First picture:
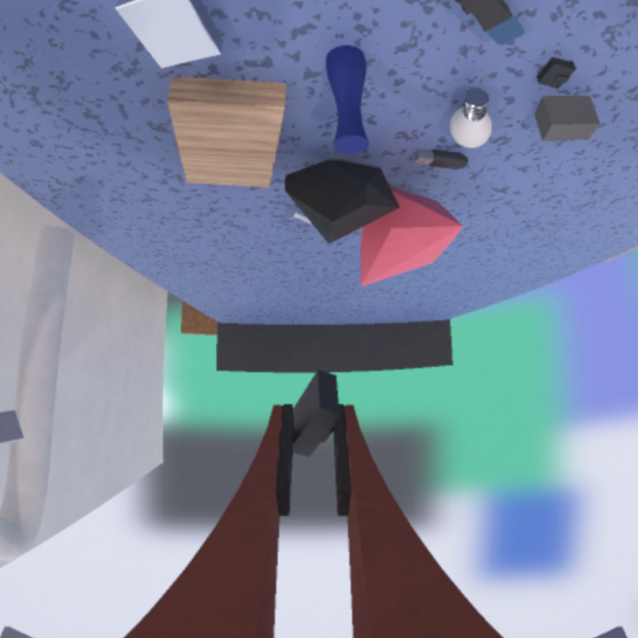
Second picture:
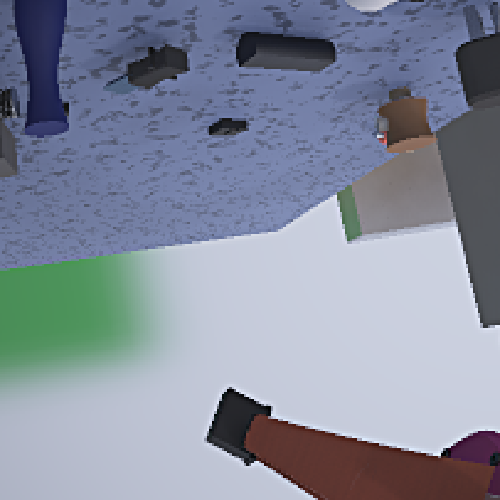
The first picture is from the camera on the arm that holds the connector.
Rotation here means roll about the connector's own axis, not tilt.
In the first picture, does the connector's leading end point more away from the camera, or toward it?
away

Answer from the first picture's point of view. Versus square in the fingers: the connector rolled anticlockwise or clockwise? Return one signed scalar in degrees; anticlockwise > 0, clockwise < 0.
-24.4
